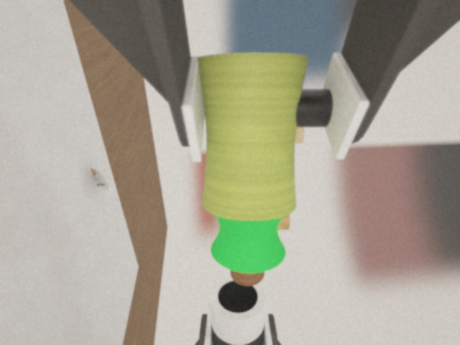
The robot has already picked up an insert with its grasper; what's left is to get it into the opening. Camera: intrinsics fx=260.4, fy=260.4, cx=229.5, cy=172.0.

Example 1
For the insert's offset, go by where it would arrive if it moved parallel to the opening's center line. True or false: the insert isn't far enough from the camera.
False

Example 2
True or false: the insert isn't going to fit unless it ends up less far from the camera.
True

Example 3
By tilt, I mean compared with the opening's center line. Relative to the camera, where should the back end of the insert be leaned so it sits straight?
Toward the camera

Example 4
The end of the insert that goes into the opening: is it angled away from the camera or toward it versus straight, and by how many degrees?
Toward the camera, 5°

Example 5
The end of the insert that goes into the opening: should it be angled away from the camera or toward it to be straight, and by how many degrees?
Away from the camera, 5°

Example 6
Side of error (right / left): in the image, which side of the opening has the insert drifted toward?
Right

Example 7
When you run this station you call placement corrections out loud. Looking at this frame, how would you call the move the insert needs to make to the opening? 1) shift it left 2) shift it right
1

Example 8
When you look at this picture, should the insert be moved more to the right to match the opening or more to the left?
left
